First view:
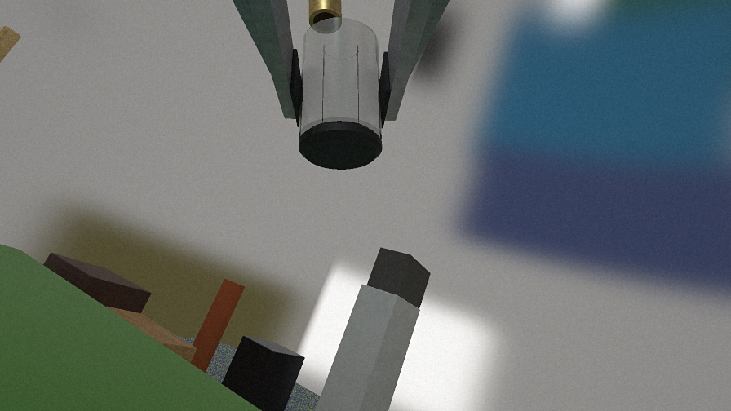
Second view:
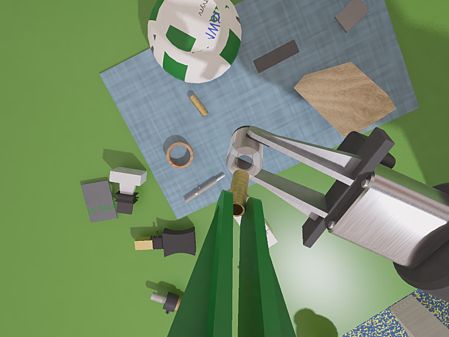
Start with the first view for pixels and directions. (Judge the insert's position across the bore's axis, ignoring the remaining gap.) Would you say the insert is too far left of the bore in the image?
Yes
